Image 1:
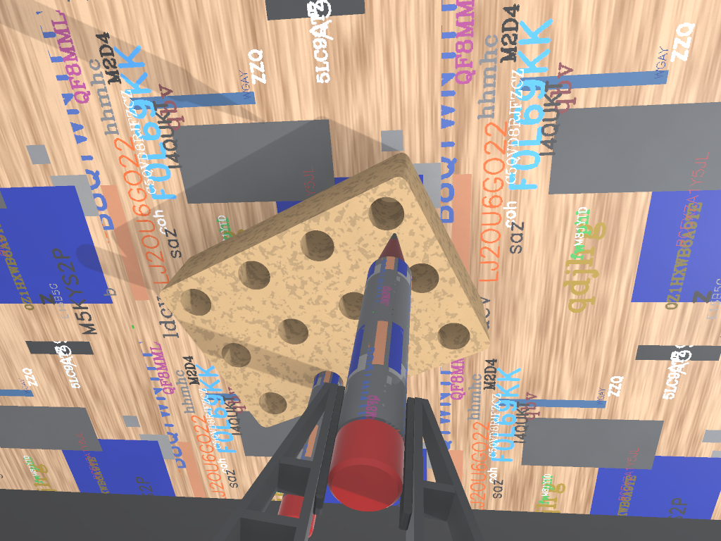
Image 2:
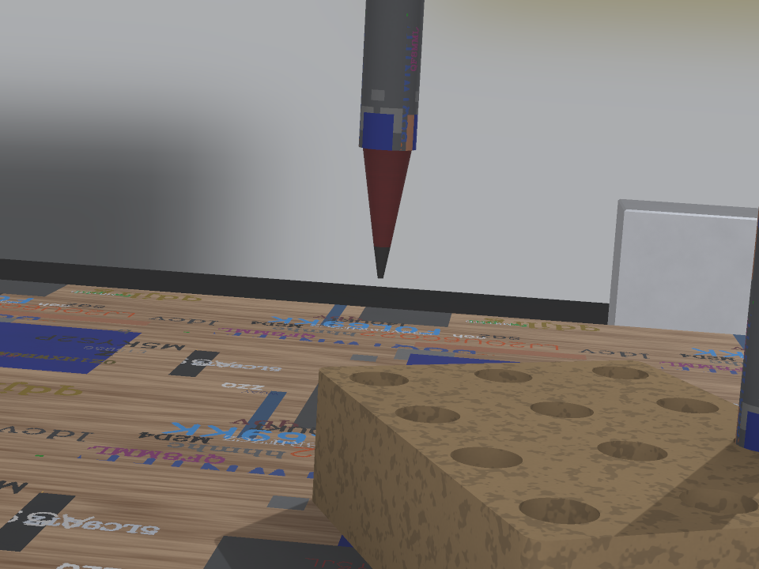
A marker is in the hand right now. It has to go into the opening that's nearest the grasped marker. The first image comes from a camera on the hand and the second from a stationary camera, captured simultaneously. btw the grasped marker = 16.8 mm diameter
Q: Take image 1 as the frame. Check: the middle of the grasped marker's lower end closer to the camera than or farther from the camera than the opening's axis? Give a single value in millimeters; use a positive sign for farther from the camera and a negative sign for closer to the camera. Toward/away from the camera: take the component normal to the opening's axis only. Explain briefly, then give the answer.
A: Image 1: leading end at (394, 234), opening at (386, 213)
Image 2: leading end at (380, 278), opening at (378, 378)
Let g be the gap along the axis, d the offset away from image 1's camera, and s the offset to the right in image 1
s ≈ 5.2 mm
In image 1 it looks 8.5 mm out along the axis: 0.38 g + 0.92 d - 0.02 s = 8.5
In image 2 it looks 29.8 mm out along the axis: 0.97 g - 0.06 d + 0.22 s = 29.8
Solving: g = 29.4 mm, d = -2.8 mm
Final answer: -2.8

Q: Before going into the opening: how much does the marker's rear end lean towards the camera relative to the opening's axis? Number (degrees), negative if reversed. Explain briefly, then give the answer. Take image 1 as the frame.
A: Leading end at (394, 234)
50 mm back along its center line: (387, 290)
If it were straight, that would be at (387, 291)
The difference has a component of 0.6 px closer to the camera
At about 2.37 px/mm, that's 0.6 / 2.37 = 0.3 mm
Its rear end leans asin(0.3 / 50) = 0° that way
Final answer: 0
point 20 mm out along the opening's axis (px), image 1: (383, 230)
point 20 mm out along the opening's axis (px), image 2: (382, 312)
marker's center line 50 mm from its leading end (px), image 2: (389, 109)
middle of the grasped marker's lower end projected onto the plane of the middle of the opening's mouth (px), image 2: (374, 374)
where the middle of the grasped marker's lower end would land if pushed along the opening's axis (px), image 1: (397, 210)

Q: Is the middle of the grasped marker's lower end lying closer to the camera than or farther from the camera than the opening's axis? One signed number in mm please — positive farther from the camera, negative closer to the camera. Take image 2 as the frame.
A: 5.7

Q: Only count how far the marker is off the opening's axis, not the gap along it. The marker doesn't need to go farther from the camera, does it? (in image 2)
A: No, it doesn't.
